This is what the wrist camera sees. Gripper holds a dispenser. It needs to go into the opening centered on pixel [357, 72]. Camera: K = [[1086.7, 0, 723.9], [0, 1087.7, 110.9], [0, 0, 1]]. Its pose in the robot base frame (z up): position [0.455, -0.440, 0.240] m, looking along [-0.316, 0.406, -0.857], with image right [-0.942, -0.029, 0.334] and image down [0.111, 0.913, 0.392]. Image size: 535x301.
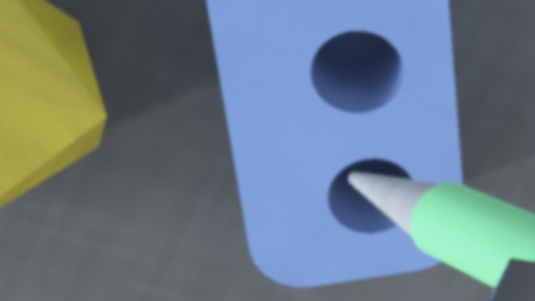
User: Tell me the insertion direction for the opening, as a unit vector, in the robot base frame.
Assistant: [0.00, 0.00, -1.00]
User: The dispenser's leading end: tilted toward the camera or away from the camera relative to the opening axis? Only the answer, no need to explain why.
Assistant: away
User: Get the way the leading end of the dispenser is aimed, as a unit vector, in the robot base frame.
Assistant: [0.44, 0.13, -0.89]
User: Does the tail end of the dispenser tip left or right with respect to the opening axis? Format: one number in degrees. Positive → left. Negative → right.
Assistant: -26
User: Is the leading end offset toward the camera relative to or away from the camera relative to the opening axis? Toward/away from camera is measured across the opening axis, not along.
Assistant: away
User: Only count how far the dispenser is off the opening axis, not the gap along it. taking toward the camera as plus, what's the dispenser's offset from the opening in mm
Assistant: -16.5 mm
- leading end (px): (354, 178)
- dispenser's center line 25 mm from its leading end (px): (427, 210)
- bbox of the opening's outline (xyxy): [310, 30, 403, 113]
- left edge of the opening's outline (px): (310, 76)
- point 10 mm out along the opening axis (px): (360, 92)
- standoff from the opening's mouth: 10.5 mm
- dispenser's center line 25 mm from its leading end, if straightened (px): (360, 245)
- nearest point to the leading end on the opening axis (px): (360, 93)
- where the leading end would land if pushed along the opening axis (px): (352, 153)
